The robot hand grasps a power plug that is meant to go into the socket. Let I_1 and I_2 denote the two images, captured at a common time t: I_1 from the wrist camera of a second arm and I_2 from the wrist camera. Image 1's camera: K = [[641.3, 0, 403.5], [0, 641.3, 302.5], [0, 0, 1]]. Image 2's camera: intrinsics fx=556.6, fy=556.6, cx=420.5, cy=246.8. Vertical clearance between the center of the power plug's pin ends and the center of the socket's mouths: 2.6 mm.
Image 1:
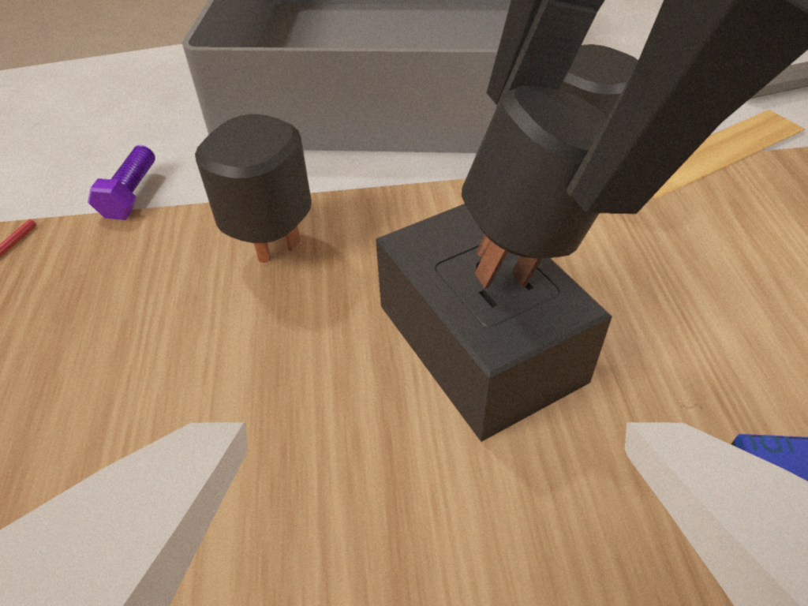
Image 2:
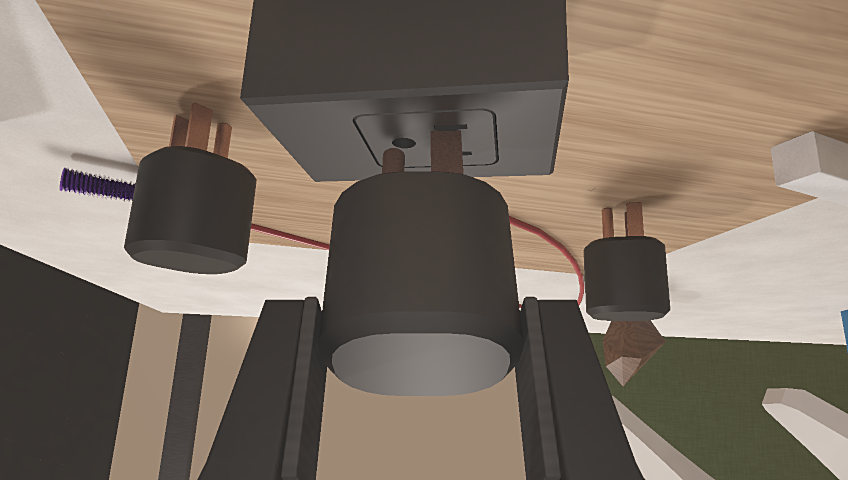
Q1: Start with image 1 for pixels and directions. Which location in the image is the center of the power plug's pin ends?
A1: [492, 268]
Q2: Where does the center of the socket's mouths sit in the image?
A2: [495, 279]
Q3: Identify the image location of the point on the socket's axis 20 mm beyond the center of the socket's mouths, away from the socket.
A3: [502, 226]
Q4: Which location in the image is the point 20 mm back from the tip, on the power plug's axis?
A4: [520, 214]
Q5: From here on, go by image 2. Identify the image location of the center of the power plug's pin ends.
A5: [420, 154]
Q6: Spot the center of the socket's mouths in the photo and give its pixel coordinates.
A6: [430, 142]
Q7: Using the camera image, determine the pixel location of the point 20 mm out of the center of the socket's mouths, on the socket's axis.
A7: [427, 229]
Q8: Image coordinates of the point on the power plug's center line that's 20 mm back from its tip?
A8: [420, 227]
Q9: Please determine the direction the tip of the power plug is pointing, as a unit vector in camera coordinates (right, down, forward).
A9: [0.00, -0.82, 0.57]
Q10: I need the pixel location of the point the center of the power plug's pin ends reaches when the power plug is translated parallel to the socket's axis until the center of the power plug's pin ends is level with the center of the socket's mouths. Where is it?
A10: [421, 142]
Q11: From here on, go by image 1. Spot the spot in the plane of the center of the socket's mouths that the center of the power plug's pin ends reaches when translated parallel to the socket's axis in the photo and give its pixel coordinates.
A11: [491, 275]
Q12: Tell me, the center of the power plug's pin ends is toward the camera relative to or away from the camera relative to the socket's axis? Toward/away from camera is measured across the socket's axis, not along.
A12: away
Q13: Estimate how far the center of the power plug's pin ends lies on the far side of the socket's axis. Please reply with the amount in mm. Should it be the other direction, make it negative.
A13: +1
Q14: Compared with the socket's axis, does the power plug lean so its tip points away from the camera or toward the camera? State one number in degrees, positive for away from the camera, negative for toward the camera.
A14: -8
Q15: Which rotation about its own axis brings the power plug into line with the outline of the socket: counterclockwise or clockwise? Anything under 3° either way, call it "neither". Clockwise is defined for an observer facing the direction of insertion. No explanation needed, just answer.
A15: counterclockwise
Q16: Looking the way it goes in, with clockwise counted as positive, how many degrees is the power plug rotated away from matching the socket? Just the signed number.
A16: +9
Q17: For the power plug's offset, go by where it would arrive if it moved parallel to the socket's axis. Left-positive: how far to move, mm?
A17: -1 mm
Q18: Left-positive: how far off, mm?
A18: 1 mm
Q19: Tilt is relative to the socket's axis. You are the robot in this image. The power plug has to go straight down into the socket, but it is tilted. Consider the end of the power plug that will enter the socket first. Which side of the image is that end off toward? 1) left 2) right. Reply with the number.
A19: 1
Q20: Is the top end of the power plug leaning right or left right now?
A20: Right
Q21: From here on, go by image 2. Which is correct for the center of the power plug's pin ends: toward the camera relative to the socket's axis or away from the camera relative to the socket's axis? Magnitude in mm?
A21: 1 mm away
